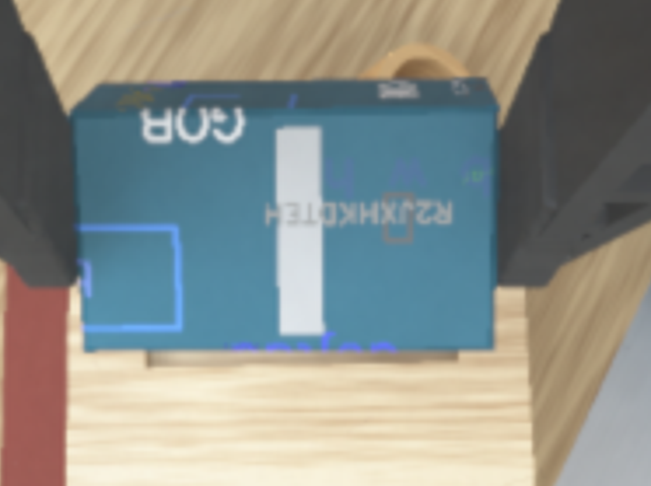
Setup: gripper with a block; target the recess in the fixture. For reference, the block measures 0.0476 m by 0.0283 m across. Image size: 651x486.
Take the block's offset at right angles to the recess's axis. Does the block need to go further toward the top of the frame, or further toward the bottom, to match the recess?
Further toward the top

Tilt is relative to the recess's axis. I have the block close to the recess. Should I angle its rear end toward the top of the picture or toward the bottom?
Top
